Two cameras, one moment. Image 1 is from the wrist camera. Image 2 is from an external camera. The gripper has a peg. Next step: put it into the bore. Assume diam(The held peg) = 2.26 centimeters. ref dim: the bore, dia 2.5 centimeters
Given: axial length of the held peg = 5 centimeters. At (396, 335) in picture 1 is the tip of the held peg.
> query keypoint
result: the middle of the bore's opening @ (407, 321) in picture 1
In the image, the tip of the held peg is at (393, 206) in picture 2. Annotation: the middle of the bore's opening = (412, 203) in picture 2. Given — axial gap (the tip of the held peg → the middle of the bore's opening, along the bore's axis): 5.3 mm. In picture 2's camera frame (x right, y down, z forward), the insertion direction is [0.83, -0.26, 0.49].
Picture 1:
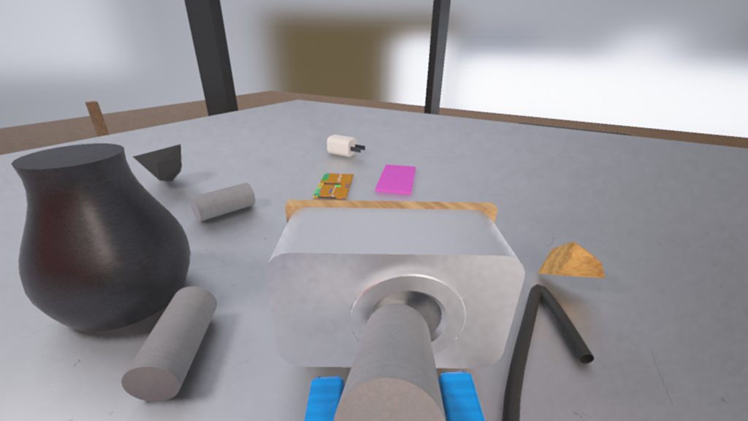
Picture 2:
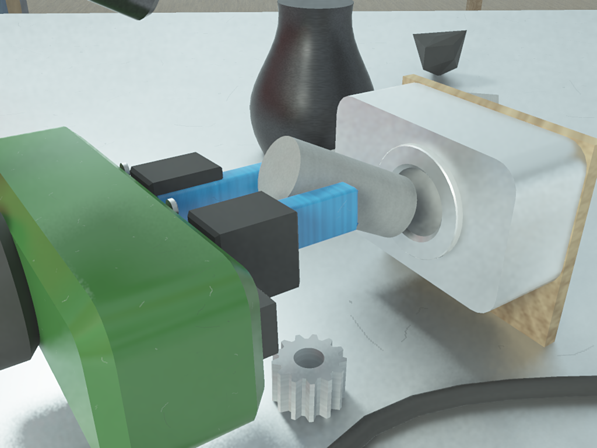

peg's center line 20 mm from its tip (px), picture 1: (394, 363)
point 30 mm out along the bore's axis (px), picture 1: (417, 403)
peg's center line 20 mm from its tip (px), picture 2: (350, 193)
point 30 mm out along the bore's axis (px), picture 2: (344, 225)
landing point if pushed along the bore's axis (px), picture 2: (404, 202)
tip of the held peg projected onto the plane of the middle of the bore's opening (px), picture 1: (395, 324)
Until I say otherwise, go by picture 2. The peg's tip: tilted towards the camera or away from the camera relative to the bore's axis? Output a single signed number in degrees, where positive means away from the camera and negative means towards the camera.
+11
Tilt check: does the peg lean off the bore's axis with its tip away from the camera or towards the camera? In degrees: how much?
11 degrees away
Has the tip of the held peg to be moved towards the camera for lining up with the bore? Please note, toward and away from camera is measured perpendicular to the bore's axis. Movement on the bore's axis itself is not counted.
yes
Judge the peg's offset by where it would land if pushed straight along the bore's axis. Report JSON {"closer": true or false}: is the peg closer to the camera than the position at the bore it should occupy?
{"closer": false}
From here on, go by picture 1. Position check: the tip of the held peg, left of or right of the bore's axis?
left
